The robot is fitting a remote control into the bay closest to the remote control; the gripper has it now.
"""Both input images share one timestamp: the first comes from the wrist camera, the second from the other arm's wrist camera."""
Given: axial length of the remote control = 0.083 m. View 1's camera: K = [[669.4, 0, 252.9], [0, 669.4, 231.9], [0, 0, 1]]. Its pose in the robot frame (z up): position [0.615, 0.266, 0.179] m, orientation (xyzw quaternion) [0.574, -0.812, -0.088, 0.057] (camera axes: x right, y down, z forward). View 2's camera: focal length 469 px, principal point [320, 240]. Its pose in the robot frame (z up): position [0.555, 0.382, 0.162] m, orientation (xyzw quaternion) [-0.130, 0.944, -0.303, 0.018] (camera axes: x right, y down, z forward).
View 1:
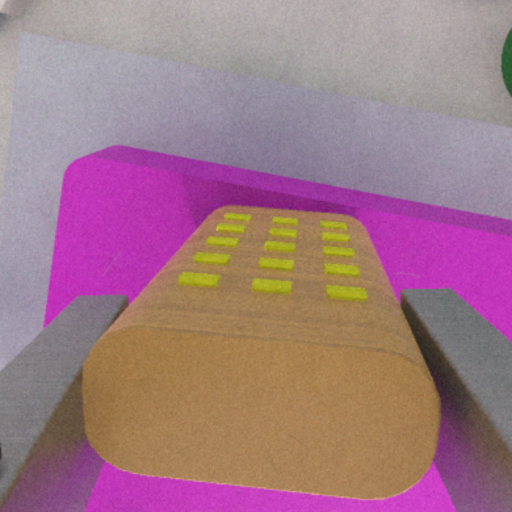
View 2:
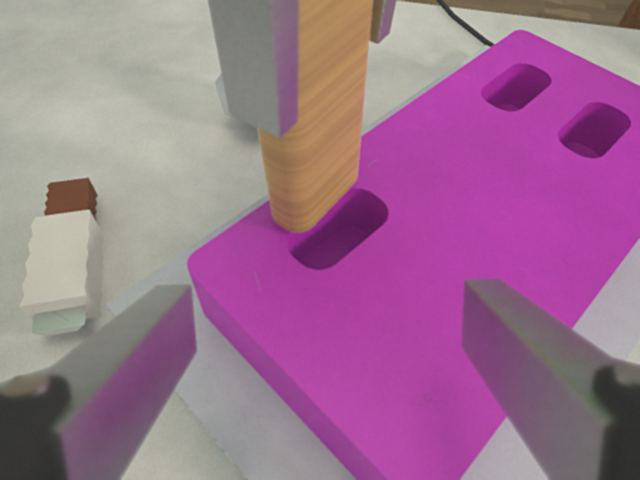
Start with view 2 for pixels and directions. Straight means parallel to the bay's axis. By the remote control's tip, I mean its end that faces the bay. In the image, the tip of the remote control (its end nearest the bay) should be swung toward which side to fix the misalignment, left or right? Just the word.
left
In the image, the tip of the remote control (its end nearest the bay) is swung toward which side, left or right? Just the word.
right
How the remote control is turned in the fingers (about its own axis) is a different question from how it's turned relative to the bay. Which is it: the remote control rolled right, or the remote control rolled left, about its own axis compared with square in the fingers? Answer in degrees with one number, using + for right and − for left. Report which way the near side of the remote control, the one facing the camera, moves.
-5
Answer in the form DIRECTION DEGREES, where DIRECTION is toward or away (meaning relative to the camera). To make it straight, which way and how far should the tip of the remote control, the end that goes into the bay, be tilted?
toward 3
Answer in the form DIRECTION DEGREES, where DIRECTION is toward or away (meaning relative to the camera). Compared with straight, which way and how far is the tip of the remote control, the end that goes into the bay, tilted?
away 3
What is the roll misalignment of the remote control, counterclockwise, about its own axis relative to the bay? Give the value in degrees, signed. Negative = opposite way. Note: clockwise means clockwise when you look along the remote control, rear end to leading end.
+7
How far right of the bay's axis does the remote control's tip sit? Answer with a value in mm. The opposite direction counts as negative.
-9.4
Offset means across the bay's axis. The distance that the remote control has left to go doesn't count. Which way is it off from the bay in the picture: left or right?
Left
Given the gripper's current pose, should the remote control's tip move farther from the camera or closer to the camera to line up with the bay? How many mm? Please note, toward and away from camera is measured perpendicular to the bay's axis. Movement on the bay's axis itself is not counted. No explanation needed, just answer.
11.7 mm closer
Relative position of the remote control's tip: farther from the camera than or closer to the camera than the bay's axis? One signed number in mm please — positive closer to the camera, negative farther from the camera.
-11.7
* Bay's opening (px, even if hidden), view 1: [260, 301]
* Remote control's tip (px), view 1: [285, 246]
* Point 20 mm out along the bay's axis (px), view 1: [260, 331]
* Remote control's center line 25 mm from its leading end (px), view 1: [280, 274]
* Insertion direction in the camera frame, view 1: [0.01, -0.21, 0.98]
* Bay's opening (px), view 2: [339, 226]
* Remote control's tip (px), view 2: [315, 193]
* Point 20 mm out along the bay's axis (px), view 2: [343, 189]
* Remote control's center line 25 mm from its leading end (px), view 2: [314, 145]
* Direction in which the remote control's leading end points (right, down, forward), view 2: [0.01, 0.53, 0.85]
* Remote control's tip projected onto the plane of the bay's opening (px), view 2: [315, 199]
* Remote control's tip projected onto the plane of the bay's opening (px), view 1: [284, 243]
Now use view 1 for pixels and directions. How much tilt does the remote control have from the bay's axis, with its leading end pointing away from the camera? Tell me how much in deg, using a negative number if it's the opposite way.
+1
